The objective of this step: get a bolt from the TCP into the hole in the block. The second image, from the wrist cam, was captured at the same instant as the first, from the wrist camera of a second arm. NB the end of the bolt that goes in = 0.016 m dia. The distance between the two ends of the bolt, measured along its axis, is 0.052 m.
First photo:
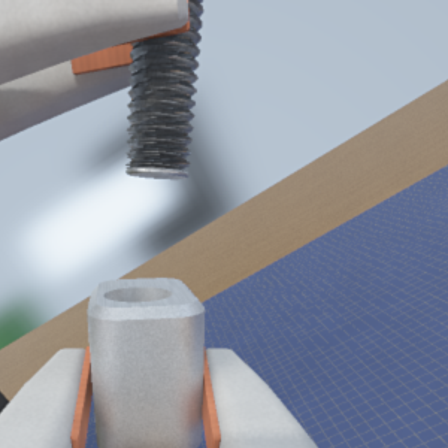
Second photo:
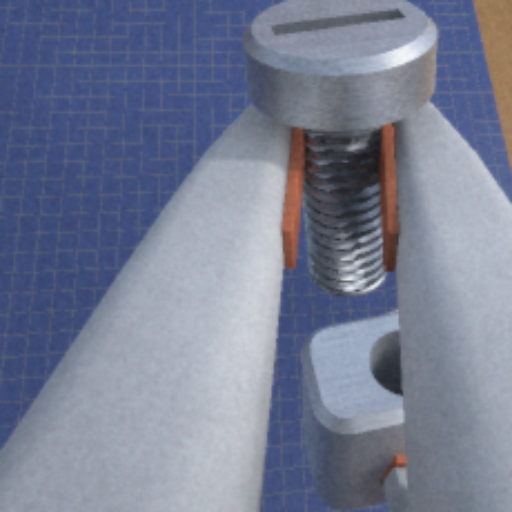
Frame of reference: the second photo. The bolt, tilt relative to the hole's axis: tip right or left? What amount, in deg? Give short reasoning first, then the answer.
Tip at (348, 269)
50 mm back along its center line: (339, 33)
If it were straight, that would be at (355, 44)
The difference has a component of 19.0 px left
At about 6.47 px/mm, that's 19.0 / 6.47 = 2.9 mm
Its tail end leans asin(2.9 / 50) = 3° that way, so its tip points right
So: 3° right

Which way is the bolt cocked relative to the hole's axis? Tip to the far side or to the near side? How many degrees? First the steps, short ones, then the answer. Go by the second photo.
Tip at (348, 269)
50 mm back along its center line: (339, 33)
If it were straight, that would be at (355, 44)
The difference has a component of 10.8 px to the far side
At about 3.11 px/mm, that's 10.8 / 3.11 = 3.5 mm
Its tail end leans asin(3.5 / 50) = 4° that way, so its tip points to the near side
So: 4° to the near side

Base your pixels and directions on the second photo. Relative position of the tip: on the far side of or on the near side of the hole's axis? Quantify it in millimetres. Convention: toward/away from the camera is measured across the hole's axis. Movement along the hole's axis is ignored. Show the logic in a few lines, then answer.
The second photo: tip at (348, 269), hole at (406, 362)
The first photo: tip at (157, 176), hole at (138, 294)
Let g be the gap along the axis, d the offset away from the second photo's camera, and s the offset to the right in the second photo
s ≈ -13.4 mm
In the second photo it looks 15.0 mm out along the axis: 0.57 g + 0.82 d + 0.07 s = 15.0
In the first photo it looks 28.1 mm out along the axis: 0.98 g - 0.07 d - 0.2 s = 28.1
Solving: g = 26.0 mm, d = 1.3 mm
So: 1.3 mm to the far side
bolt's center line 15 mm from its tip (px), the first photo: (161, 106)
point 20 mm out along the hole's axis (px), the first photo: (135, 204)
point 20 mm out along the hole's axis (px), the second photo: (414, 302)
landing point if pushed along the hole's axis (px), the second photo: (345, 349)
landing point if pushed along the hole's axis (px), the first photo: (158, 283)

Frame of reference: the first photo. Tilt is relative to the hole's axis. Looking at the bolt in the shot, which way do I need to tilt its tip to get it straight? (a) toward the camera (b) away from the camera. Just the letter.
b

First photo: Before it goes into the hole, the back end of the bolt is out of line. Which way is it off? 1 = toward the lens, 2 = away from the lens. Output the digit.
2
